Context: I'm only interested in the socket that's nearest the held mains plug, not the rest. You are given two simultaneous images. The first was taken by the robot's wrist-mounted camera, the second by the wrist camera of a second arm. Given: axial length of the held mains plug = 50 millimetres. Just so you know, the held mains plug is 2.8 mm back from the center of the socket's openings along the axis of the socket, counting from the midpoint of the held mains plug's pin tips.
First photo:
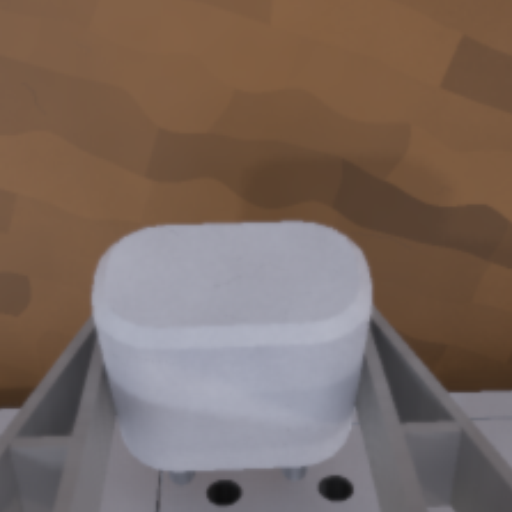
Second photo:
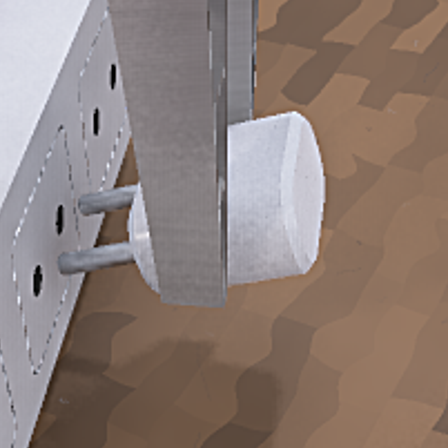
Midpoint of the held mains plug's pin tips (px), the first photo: (238,472)
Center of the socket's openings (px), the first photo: (280,490)
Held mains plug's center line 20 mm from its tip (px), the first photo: (236,406)
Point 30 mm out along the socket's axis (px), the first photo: (281,344)
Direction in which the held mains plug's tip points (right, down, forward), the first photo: [0.00, 0.69, 0.73]
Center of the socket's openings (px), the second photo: (49,249)
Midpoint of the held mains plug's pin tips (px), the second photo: (71,234)
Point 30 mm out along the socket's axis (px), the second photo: (198,260)
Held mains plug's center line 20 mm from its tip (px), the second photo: (162,217)
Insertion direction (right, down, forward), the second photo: [-0.98, -0.09, 0.15]
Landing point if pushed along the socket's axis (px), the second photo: (58,233)
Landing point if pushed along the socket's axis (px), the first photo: (238,485)

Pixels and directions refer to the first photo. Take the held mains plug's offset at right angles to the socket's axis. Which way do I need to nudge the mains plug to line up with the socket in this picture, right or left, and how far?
Right, 7.1 mm

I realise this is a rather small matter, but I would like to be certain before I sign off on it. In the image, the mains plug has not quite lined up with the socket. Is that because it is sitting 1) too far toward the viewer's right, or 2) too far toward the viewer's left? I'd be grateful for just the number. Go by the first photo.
2

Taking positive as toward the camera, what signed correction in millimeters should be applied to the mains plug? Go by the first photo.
+1.4 mm

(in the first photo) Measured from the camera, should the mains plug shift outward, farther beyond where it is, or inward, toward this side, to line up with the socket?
Inward

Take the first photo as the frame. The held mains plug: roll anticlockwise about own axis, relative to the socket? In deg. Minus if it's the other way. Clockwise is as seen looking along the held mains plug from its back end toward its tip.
0

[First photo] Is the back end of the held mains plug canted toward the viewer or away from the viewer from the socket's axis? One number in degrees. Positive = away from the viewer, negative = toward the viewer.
-17

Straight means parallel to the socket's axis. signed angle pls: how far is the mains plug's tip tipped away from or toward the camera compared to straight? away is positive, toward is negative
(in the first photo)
+17°

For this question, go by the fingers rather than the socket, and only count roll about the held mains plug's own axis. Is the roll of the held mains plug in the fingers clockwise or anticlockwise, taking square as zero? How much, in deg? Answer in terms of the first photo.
0°

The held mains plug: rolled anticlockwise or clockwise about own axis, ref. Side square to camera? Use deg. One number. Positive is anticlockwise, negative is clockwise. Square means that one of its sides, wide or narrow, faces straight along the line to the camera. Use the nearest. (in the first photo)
0
